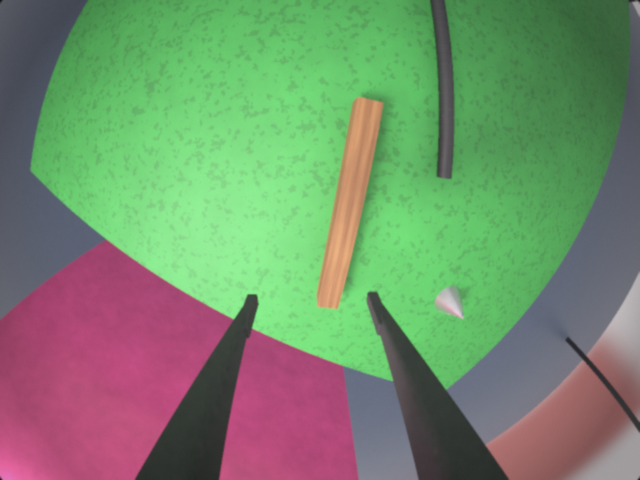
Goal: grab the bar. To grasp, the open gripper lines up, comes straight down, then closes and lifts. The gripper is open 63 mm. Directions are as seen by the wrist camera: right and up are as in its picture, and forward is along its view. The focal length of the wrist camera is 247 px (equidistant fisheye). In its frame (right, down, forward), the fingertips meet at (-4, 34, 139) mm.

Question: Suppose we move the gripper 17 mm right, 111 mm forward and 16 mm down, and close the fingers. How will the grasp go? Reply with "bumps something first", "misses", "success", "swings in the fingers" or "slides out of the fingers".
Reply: misses

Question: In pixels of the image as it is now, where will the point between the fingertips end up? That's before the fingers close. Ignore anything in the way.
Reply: (332, 288)

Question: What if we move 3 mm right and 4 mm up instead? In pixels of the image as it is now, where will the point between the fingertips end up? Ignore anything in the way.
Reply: (318, 291)

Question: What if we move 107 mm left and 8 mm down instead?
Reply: (156, 301)

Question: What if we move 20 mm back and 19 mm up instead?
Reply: (311, 270)

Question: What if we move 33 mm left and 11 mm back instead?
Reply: (251, 302)

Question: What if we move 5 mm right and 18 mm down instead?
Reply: (320, 328)

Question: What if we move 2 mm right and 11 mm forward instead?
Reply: (316, 294)

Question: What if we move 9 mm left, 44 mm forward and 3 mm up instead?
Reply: (301, 281)

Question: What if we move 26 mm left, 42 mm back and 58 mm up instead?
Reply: (247, 180)
